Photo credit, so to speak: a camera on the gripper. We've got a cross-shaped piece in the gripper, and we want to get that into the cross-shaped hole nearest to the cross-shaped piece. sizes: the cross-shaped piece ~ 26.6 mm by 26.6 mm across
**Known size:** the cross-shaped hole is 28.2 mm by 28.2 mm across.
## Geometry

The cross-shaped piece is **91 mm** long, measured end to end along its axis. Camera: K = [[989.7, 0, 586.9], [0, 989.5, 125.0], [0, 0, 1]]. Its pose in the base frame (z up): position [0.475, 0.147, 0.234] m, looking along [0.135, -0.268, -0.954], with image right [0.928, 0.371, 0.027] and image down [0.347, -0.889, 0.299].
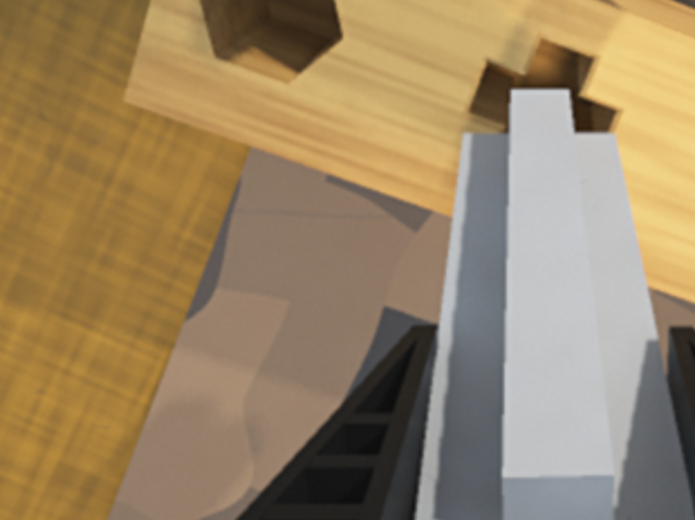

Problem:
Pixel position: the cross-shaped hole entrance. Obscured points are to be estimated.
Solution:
(542, 112)
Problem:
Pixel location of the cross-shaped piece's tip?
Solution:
(539, 158)
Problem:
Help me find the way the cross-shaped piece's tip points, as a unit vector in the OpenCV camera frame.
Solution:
[-0.06, -0.41, 0.91]
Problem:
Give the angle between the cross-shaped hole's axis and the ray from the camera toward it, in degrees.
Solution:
17°
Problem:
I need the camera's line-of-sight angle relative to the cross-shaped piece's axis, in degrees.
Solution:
26°
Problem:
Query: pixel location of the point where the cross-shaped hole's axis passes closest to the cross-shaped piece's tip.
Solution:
(540, 153)
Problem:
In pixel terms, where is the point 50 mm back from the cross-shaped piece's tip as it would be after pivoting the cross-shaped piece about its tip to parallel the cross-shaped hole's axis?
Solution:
(532, 286)
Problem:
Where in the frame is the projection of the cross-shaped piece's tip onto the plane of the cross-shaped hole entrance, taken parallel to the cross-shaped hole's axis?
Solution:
(541, 116)
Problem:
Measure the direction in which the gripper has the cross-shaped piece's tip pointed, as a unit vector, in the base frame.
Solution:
[-0.08, 0.10, -0.99]
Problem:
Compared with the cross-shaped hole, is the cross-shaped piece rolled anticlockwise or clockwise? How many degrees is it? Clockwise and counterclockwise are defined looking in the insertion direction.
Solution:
anticlockwise, 21°
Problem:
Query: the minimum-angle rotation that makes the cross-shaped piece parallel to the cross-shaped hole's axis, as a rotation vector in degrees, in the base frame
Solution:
[-6, -4, 0]
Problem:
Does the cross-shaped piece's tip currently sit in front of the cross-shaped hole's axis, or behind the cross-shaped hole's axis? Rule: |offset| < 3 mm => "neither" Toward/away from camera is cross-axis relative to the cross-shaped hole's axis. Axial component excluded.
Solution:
neither
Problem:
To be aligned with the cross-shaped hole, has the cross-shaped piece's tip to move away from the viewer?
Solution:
no
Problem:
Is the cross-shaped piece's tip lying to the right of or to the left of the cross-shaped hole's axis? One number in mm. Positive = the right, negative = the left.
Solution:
-0.1
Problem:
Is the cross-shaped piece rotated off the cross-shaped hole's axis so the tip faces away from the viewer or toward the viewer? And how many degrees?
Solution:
toward, 7°
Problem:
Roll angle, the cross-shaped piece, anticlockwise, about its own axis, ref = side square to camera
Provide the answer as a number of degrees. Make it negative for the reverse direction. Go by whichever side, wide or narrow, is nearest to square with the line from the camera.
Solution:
-2
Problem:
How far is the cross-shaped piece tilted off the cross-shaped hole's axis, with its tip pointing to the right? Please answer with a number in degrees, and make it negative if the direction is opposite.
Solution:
-2
